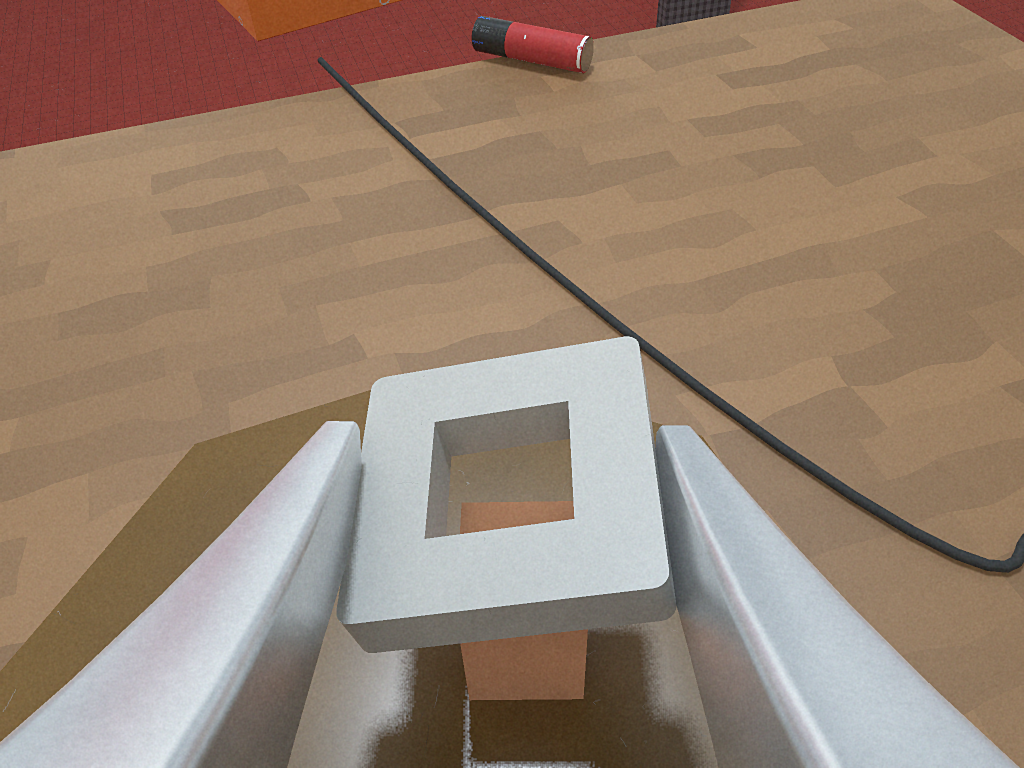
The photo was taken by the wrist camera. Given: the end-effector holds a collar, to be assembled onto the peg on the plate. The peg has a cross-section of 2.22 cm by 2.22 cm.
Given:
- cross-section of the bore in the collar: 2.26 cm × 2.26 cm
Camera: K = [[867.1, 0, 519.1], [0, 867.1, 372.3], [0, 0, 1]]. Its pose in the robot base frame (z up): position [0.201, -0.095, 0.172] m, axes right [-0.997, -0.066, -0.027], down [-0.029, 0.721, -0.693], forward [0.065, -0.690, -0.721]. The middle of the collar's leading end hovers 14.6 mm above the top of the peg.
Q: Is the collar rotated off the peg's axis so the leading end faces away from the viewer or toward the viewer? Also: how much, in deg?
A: away, 0.1 deg
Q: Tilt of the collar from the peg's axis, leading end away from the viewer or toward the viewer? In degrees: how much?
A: away, 0.1 deg
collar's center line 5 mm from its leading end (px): (506, 484)
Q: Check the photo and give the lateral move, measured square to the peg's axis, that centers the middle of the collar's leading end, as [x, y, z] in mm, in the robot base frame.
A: [-0.9, 0.7, 0.0]
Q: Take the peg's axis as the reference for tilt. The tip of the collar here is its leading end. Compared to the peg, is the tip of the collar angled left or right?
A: Right.
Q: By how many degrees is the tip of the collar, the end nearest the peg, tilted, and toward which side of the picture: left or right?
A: 12.0° to the right
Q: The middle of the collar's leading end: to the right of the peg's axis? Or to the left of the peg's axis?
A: left
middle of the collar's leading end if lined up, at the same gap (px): (519, 505)
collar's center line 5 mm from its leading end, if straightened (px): (513, 483)
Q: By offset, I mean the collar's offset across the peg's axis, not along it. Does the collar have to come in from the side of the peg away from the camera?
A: Yes
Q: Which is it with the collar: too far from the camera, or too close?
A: Too far from the camera, 1 mm.
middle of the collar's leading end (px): (514, 501)
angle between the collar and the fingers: 65.6 deg
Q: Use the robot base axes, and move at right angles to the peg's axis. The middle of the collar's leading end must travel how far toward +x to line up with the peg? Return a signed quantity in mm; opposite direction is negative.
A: -1
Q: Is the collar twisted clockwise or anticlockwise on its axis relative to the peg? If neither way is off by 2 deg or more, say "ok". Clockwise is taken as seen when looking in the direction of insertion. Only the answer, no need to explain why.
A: ok
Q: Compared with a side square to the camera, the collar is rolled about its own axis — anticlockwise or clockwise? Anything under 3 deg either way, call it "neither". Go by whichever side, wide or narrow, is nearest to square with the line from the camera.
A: clockwise
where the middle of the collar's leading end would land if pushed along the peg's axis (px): (516, 550)
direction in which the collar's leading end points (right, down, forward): [0.23, 0.67, 0.71]
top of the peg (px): (521, 554)
